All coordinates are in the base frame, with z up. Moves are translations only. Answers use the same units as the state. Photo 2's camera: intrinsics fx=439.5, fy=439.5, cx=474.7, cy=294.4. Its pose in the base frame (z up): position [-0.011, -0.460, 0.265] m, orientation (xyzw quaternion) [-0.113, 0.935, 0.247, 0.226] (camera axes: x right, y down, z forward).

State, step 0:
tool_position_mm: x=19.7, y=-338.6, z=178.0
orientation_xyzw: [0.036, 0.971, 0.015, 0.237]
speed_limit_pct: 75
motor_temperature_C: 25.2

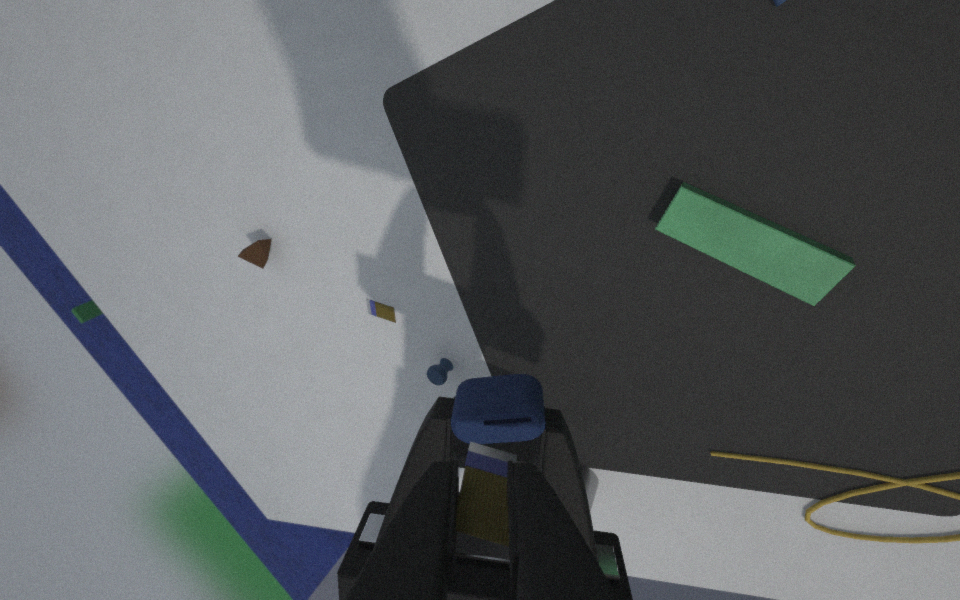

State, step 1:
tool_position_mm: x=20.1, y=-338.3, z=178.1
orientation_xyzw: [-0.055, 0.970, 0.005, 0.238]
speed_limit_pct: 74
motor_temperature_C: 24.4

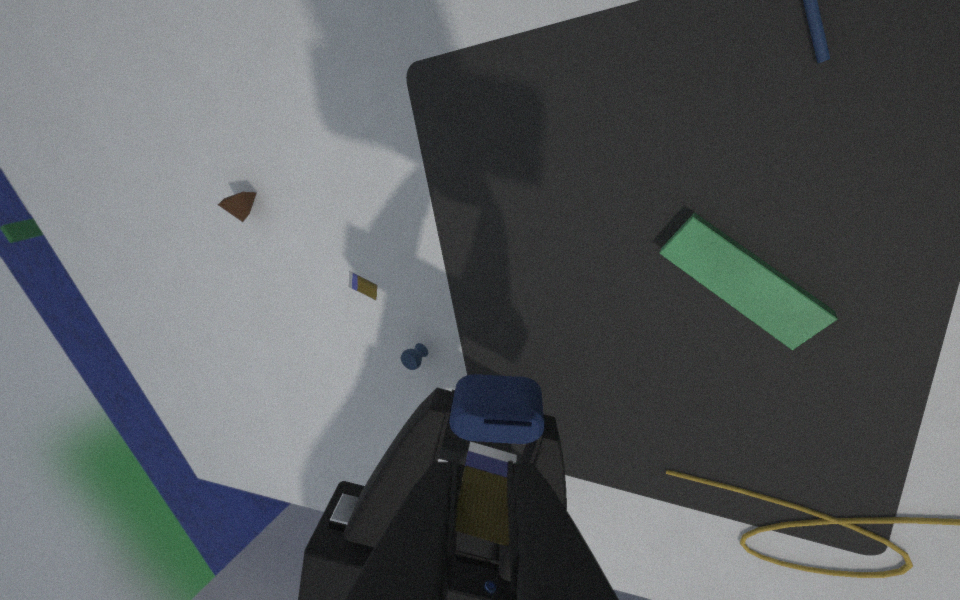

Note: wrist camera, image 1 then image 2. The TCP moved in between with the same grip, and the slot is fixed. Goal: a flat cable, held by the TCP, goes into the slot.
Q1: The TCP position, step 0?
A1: x=19.7, y=-338.6, z=178.0

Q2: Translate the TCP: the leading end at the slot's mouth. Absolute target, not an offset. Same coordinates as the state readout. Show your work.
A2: Now at x=20.1, y=-338.3, z=178.1
Move by x=0.5, y=-1.0, z=-12.9
x: 20.1 + 0.5 = 20.6
y: -338.3 - 1.0 = -339.3
z: 178.1 - 12.9 = 165.2
Answer: x=20.6, y=-339.3, z=165.2
